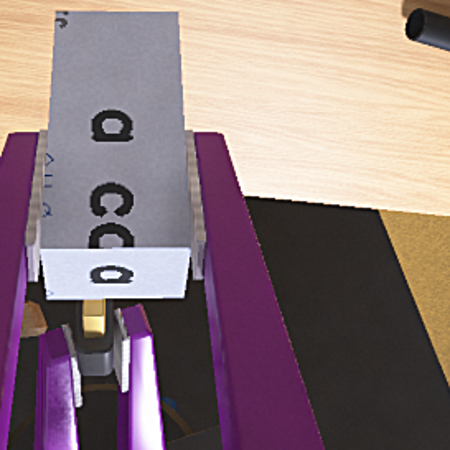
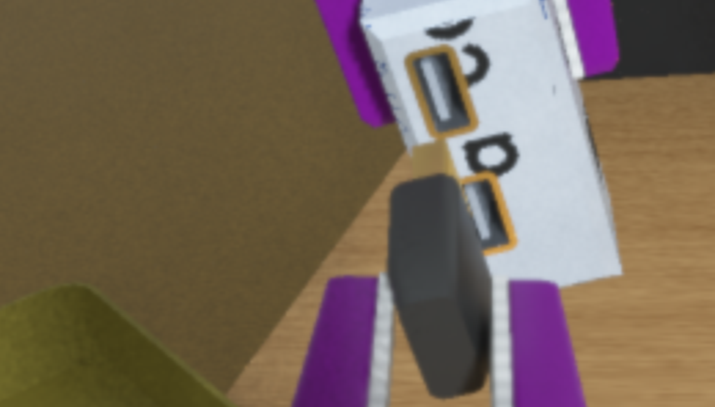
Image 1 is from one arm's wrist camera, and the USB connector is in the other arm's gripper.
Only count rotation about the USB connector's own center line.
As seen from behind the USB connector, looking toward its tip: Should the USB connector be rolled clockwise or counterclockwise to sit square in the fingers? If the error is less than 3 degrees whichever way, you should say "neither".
clockwise

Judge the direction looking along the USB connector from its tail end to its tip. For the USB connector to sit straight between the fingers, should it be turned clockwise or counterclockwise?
clockwise

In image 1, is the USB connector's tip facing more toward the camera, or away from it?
toward
